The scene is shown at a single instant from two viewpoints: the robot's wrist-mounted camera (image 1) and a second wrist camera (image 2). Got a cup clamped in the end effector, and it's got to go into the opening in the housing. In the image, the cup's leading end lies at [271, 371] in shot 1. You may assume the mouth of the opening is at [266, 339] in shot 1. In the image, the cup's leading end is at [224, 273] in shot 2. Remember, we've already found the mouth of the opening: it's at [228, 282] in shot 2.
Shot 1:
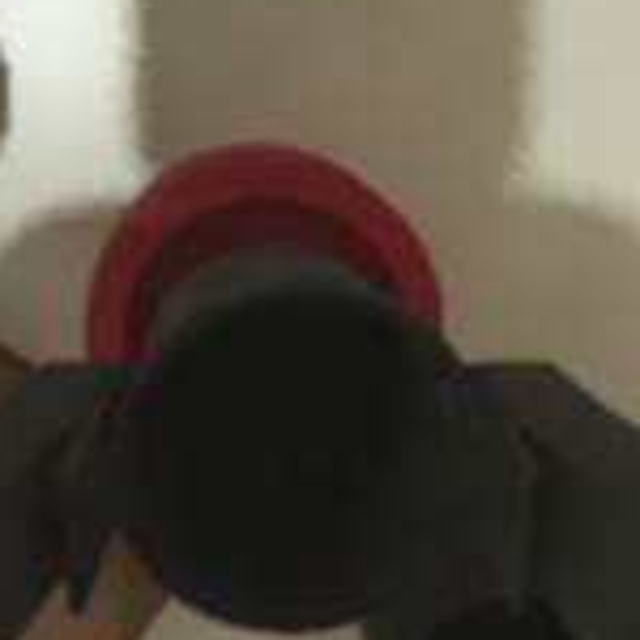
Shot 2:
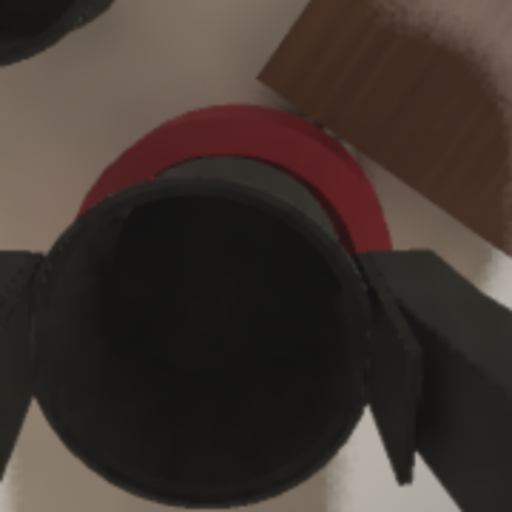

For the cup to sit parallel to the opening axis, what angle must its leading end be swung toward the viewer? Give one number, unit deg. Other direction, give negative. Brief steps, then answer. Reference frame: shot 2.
If it were straight, the cup would be seen about 17° from end-on
It's seen about 17° from end-on
Its tail end leans 17 - 17 = 0°
Answer: 0
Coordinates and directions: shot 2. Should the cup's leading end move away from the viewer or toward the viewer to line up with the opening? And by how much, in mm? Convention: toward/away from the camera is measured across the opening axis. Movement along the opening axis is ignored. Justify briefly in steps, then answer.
Shot 2: leading end at [224, 273], opening at [228, 282]
Shot 1: leading end at [271, 371], opening at [266, 339]
Let g be the gap along the axis, d the offset away from shot 2's camera, and s the offset to the right in shot 2
s ≈ -1.1 mm
In shot 2 it looks -1.2 mm out along the axis: 0.29 g + 0.96 d + 0.01 s = -1.2
In shot 1 it looks 4.5 mm out along the axis: 0.3 g - 0.79 d - 0.53 s = 4.5
Solving: g = 5.5 mm, d = -2.9 mm
Answer: 2.9 mm away
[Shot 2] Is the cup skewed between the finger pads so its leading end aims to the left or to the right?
Right
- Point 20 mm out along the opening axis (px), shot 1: [280, 383]
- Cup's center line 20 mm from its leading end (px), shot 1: [286, 421]
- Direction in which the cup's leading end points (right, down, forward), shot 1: [-0.12, -0.17, 0.98]
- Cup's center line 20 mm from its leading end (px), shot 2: [210, 313]
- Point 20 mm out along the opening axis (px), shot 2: [215, 322]
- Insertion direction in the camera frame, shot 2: [0.12, -0.11, 0.99]
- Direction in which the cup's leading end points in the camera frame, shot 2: [0.12, -0.11, 0.99]
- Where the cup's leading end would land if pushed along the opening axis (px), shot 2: [227, 263]
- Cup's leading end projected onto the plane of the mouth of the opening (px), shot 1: [267, 359]
